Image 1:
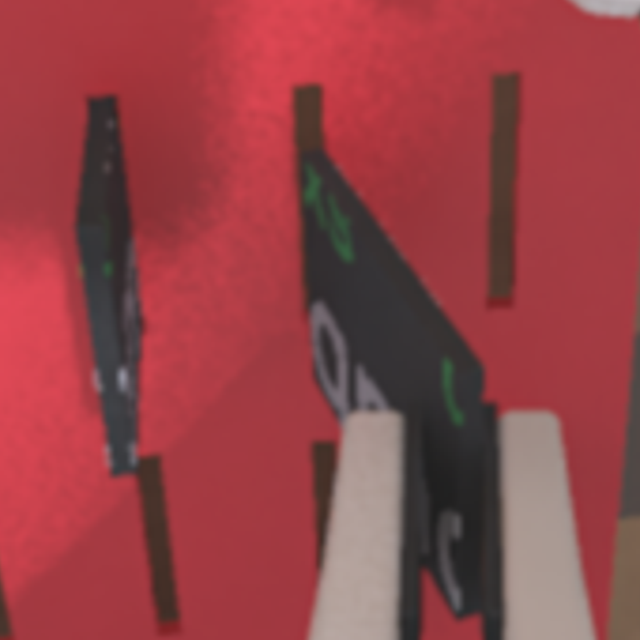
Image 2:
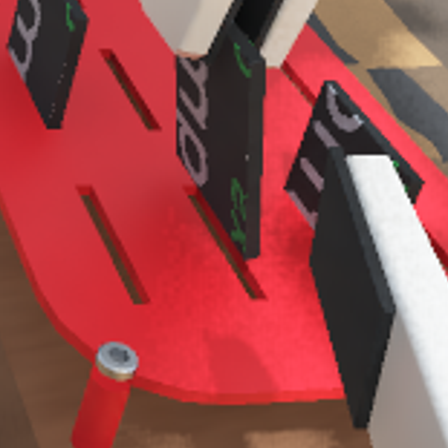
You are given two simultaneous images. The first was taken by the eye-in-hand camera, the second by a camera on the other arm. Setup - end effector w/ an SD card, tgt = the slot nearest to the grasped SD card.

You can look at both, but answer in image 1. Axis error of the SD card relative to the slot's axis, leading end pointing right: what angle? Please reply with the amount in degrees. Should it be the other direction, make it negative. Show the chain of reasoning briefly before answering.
Leading end at (317, 267)
30 mm back along its center line: (459, 485)
If it were straight, that would be at (343, 506)
The difference has a component of 118.3 px right
At about 13.91 px/mm, that's 118.3 / 13.91 = 8.5 mm
Its tail end leans asin(8.5 / 30) = 16° that way, so its leading end points left
Answer: -16

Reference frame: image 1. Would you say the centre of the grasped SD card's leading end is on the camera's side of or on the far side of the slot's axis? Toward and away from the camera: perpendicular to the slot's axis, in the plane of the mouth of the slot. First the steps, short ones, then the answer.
Image 1: leading end at (317, 267), slot at (312, 208)
Image 2: leading end at (215, 204), slot at (222, 239)
Let g be the gap along the axis, d the offset away from image 1's camera, and s the offset to the right in image 1
s ≈ -0.1 mm
In image 1 it looks 5.1 mm out along the axis: 0.54 g + 0.84 d = 5.1
In image 2 it looks 4.3 mm out along the axis: 0.83 g + 0.44 d - 0.35 s = 4.3
Solving: g = 2.9 mm, d = 4.2 mm
Answer: Far side

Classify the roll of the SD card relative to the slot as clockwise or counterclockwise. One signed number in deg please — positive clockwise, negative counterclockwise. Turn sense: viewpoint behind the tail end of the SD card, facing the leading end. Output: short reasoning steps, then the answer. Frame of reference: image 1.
Across its leading end, its midline runs from (306, 270) to (329, 264)
Matched to the slot, that would run from (306, 270) to (329, 264)
So it's rolled about 0°
Answer: 0

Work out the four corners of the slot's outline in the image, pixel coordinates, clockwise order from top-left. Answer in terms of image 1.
(291, 84), (322, 82), (332, 321), (304, 323)

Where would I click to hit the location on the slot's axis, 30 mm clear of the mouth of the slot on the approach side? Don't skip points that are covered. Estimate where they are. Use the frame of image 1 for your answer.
(337, 434)

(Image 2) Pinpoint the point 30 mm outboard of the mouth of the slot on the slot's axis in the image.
(287, 55)

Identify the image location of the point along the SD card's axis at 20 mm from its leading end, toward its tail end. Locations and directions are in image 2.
(216, 88)

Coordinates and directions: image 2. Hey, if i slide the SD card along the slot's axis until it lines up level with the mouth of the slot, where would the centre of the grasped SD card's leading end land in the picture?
(210, 220)

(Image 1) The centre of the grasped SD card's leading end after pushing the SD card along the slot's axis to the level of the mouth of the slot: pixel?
(315, 249)
